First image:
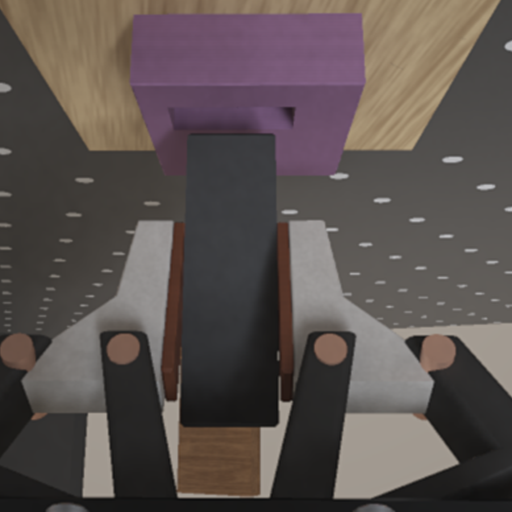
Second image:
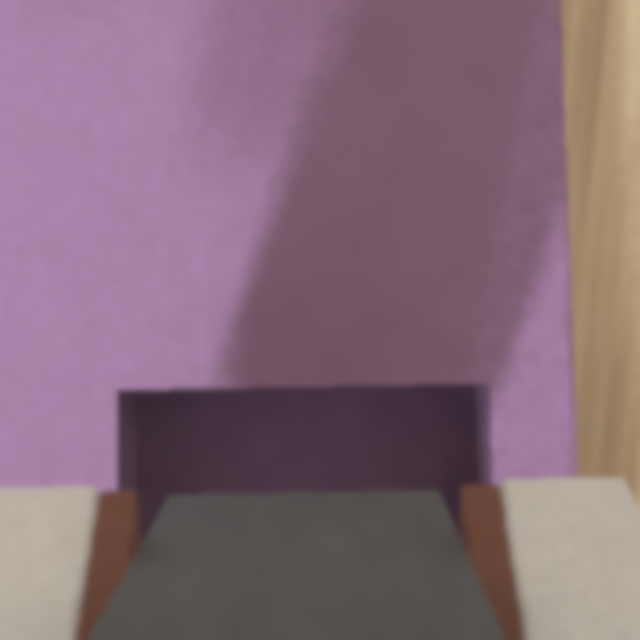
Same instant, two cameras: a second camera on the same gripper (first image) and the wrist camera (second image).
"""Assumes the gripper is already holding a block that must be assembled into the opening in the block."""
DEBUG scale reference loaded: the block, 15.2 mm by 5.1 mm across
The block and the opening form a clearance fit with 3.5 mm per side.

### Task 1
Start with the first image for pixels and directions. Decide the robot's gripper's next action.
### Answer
It's lined up and straight, so slide it straight in.
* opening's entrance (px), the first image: (232, 118)
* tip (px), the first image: (231, 136)
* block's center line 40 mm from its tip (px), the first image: (230, 379)
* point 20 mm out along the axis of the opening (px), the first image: (231, 230)
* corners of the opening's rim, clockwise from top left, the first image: (167, 107), (295, 107), (292, 129), (173, 129)
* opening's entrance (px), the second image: (305, 490)
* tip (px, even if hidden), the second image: (305, 537)
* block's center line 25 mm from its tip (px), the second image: (300, 624)
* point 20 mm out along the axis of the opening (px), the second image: (302, 544)
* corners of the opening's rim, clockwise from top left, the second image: (116, 389), (490, 383), (496, 593), (117, 599)
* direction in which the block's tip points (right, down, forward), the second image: [0.00, 0.13, 0.99]
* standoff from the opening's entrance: 4.0 mm
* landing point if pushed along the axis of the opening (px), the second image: (305, 526)
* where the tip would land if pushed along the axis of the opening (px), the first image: (232, 115)
